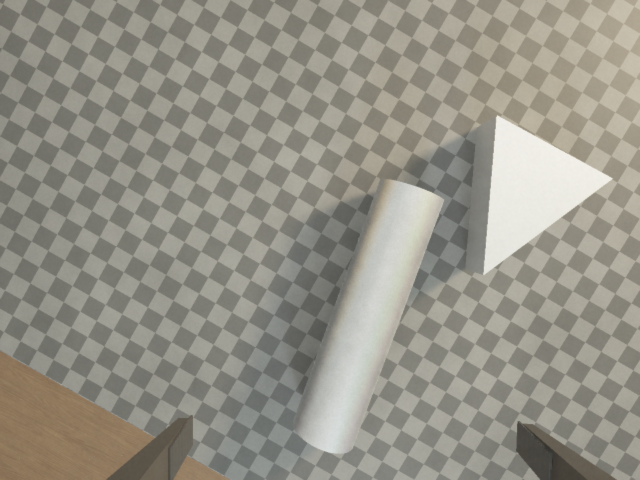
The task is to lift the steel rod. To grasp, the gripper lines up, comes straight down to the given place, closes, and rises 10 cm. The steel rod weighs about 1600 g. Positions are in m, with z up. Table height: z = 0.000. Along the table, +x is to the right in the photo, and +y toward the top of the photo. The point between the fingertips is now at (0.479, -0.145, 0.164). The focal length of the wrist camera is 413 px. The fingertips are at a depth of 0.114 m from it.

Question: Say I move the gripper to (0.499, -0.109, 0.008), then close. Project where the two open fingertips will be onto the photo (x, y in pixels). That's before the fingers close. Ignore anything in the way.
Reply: (299, 254) and (436, 256)

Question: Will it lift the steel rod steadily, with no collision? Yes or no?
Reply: No

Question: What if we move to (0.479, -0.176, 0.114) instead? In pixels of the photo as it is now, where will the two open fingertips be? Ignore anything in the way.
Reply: (232, 442) and (456, 446)

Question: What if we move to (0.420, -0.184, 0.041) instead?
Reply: (158, 388) and (312, 391)

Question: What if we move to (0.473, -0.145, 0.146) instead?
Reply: (192, 402) and (472, 406)

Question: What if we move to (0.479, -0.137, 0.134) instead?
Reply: (220, 365) and (478, 369)

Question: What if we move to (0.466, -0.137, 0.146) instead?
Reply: (171, 377) and (451, 382)

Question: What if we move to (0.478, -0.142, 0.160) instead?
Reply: (193, 413) and (507, 419)

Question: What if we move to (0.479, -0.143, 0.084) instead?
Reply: (246, 340) and (436, 343)

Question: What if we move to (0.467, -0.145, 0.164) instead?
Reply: (150, 430) and (473, 435)
